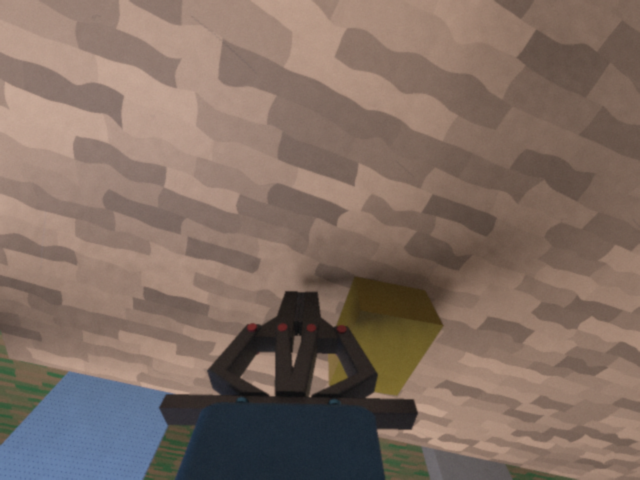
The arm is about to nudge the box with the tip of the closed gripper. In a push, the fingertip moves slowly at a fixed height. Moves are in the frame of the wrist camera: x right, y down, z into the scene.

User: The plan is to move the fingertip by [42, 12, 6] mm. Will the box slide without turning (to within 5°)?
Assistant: No

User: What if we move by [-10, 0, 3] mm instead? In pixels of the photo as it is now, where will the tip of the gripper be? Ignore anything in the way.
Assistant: [286, 297]

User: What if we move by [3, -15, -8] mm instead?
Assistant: [306, 276]
